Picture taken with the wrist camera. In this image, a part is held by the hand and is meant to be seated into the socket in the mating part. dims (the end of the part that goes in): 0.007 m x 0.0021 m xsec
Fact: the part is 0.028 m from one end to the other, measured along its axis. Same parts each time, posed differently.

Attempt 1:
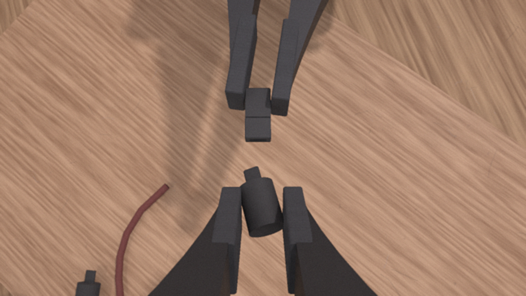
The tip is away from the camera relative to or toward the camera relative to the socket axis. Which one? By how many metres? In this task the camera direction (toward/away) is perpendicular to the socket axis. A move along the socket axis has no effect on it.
Away, 0.0006 m

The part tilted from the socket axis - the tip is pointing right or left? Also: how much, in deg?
Left, 14 deg

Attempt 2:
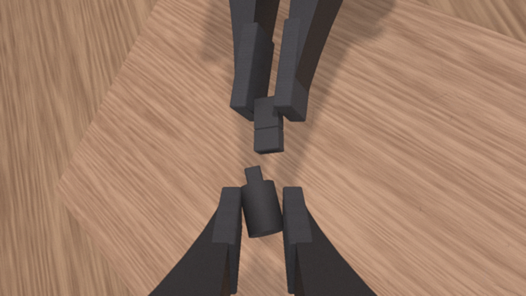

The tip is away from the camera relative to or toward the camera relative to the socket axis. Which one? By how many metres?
Away, 0.0028 m

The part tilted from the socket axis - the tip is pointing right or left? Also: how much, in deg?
Left, 13 deg

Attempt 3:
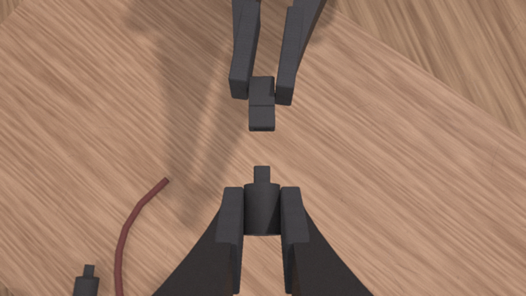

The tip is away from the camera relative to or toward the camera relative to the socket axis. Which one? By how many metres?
0.0000 m

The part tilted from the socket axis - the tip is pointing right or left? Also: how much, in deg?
0 deg

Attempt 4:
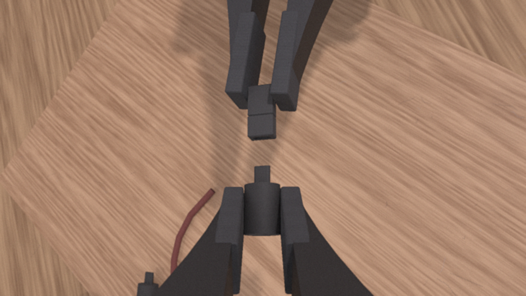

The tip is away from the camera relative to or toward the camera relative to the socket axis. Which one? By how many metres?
0.0000 m

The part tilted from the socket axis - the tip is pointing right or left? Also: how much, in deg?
0 deg

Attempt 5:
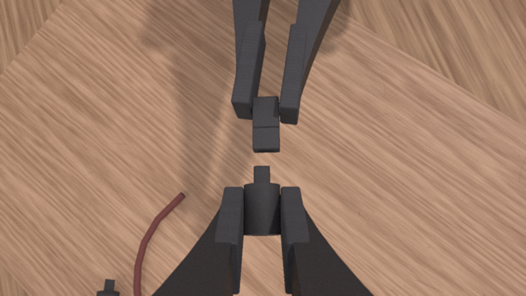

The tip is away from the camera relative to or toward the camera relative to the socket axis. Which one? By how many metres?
0.0000 m

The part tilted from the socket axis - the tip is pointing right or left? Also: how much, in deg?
0 deg

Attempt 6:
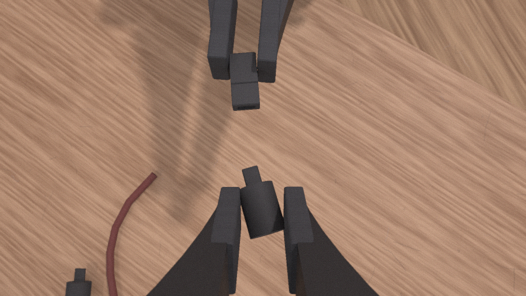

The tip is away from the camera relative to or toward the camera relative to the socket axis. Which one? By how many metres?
Away, 0.0094 m

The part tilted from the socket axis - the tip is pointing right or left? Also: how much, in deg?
Left, 12 deg

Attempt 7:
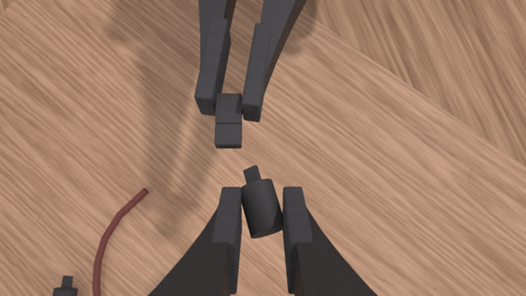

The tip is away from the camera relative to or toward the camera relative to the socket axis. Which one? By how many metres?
Toward, 0.0010 m

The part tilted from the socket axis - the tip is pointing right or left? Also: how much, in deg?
Left, 15 deg

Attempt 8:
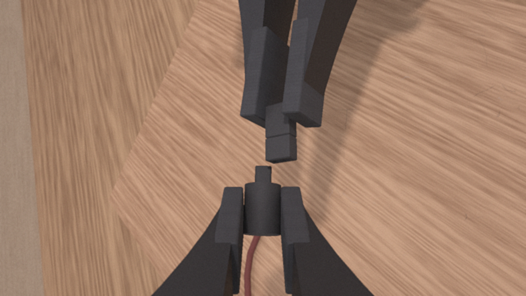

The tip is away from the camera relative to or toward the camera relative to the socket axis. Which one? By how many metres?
Away, 0.0082 m

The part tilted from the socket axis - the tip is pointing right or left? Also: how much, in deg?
Right, 1 deg
